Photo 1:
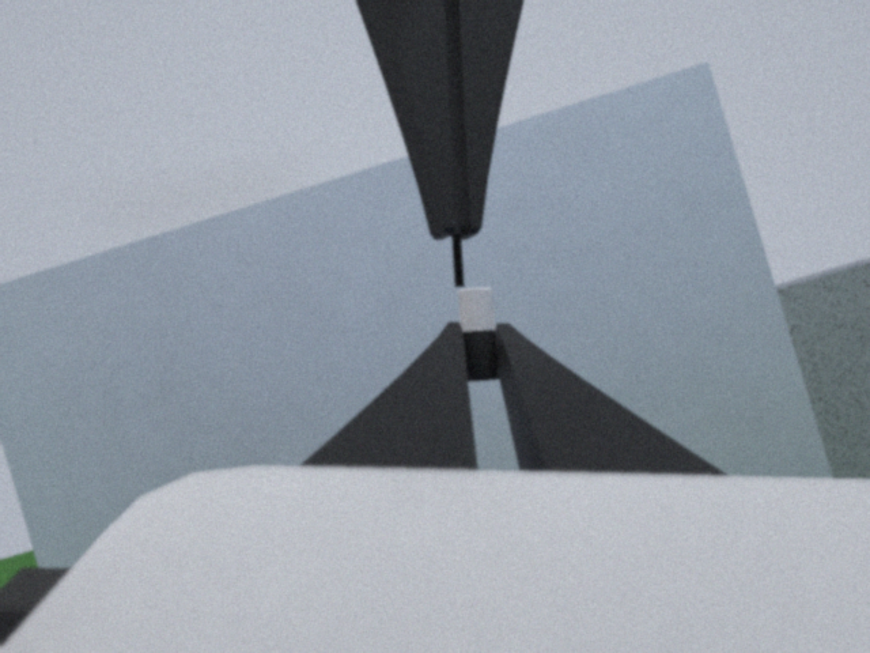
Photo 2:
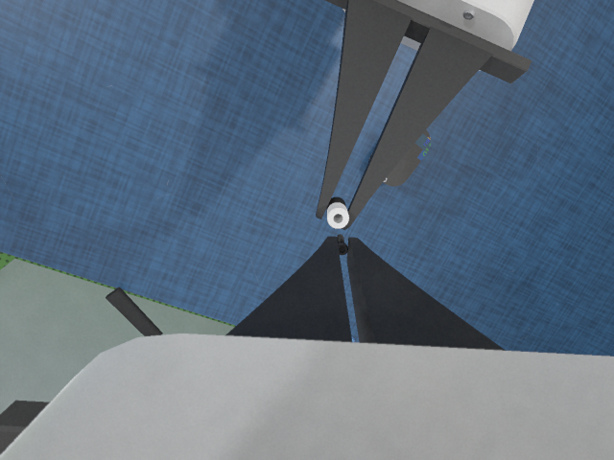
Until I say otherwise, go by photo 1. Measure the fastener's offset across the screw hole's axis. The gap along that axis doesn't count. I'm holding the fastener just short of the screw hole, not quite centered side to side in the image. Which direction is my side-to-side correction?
Rightward.

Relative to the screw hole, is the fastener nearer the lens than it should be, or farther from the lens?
Farther
